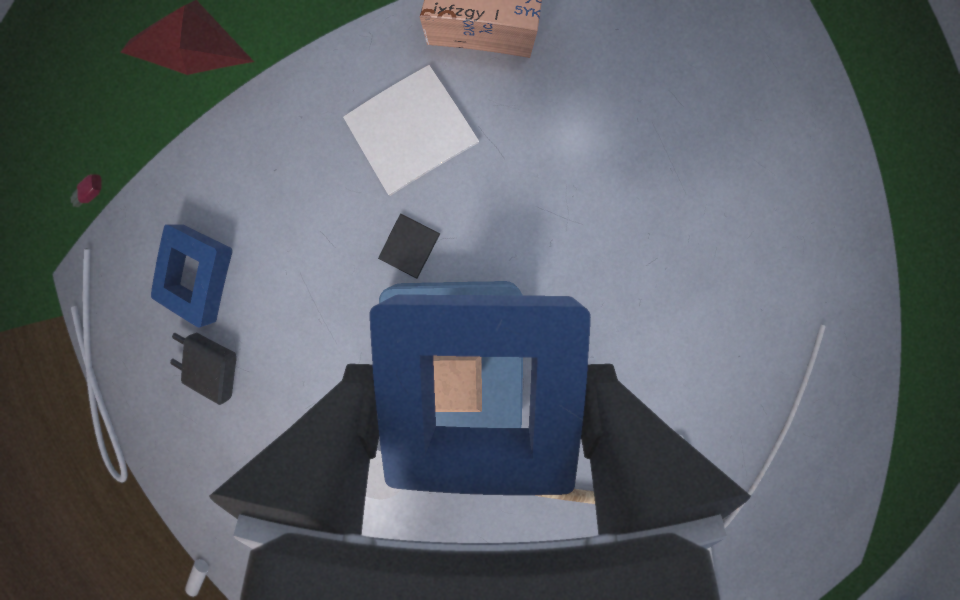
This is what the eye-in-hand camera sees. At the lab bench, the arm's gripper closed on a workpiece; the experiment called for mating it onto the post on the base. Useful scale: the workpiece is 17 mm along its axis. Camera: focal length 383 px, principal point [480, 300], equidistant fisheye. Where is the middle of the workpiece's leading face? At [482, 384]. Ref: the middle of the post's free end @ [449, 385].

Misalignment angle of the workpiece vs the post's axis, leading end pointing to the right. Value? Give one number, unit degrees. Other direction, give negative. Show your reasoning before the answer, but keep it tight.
Leading end at [482, 384]
10 mm back along its center line: [479, 399]
If it were straight, that would be at [482, 399]
The difference has a component of 2.5 px to the left
At about 4.06 px/mm, that's 2.5 / 4.06 = 0.6 mm
Its tail end leans asin(0.6 / 10) = 3° that way, so its leading end points to the right
Answer: 3
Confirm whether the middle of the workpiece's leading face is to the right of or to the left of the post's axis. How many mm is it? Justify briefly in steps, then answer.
Leading end at [482, 384], post at [449, 385]
Gap along the axis ≈ 33.9 mm
Pushed straight on, it lands at [481, 350]
Its miss has a component of 27.8 px to the right
Scale that way ≈ 2.78 px/mm
Offset = 27.8 / 2.78 = 10.0 mm
Answer: right, 10.0 mm
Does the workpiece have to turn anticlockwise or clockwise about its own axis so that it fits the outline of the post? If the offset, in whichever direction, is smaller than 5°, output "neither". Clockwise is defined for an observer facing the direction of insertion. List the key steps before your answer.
Across its leading end, its midline runs from [394, 381] to [572, 385]
Matched to the post, that would run from [394, 383] to [572, 383]
So it's rolled about 1° clockwise
Answer: neither
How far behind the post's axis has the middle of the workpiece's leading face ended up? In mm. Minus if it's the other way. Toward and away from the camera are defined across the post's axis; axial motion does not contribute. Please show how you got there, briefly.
Leading end at [482, 384], post at [449, 385]
Gap along the axis ≈ 33.9 mm
Pushed straight on, it lands at [481, 350]
Its miss has a component of 38.6 px toward the viewer
Scale that way ≈ 2.61 px/mm
Offset = 38.6 / 2.61 = 14.8 mm
Answer: -14.8
